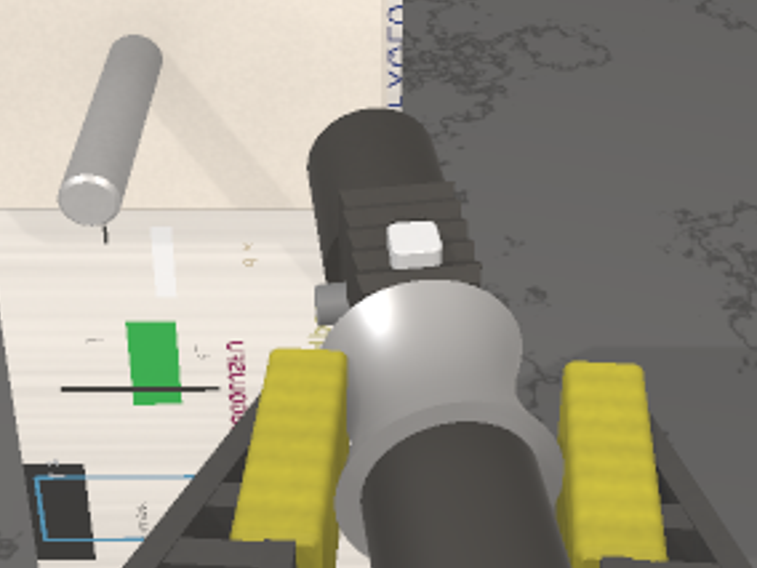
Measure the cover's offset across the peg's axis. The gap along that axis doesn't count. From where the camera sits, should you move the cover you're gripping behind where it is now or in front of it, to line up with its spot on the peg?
Behind

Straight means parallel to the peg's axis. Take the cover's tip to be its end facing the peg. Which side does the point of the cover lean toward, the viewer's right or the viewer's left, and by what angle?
The viewer's left, 9°

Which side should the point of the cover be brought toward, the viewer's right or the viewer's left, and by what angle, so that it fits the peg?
The viewer's right, 9°

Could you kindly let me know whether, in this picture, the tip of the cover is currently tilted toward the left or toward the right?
The tip is tilted toward the left.

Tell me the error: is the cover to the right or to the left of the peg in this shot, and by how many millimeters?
To the right, 25.4 millimeters

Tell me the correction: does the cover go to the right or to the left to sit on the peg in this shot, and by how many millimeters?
To the left, 25.4 millimeters
